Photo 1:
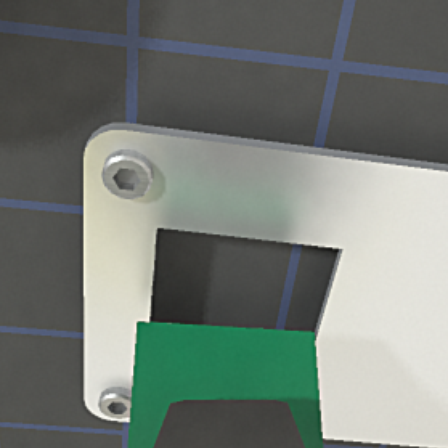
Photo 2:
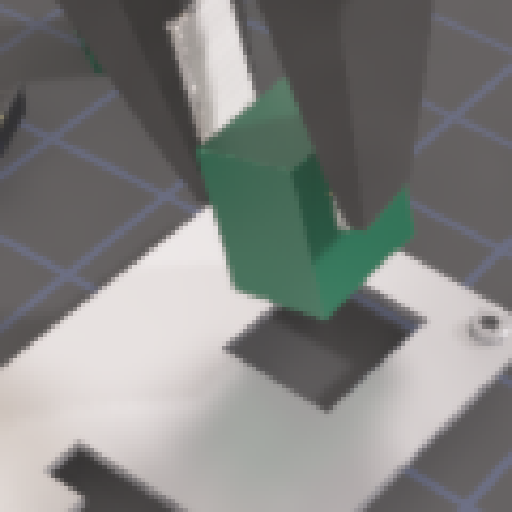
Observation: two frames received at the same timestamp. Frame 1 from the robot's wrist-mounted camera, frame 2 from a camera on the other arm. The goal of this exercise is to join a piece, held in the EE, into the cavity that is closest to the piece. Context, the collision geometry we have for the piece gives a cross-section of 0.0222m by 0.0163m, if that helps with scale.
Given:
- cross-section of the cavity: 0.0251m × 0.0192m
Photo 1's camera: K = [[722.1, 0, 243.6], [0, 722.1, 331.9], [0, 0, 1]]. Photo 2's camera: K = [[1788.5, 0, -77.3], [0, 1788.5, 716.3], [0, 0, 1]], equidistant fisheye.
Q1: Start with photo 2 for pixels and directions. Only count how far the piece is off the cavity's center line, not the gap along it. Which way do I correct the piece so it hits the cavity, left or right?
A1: right
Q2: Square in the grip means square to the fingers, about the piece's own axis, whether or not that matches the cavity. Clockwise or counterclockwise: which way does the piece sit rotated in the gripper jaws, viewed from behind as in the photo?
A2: Clockwise
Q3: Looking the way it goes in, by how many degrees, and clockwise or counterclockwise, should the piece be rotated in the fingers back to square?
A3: It should be rotated 7° counterclockwise back to square.
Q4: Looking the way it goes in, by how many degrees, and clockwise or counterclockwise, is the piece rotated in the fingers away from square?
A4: It's rotated 7° clockwise away from square.
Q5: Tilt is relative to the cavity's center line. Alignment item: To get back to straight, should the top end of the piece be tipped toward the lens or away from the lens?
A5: The top end should be tipped 7° toward the lens.
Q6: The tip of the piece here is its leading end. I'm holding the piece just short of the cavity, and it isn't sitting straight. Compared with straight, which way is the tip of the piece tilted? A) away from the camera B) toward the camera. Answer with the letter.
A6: B
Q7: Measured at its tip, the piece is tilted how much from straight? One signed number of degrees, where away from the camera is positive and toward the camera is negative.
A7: -7°
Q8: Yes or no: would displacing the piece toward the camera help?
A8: Yes
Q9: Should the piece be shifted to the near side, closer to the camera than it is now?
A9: Yes
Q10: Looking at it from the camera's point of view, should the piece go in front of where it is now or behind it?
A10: front
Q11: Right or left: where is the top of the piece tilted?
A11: left
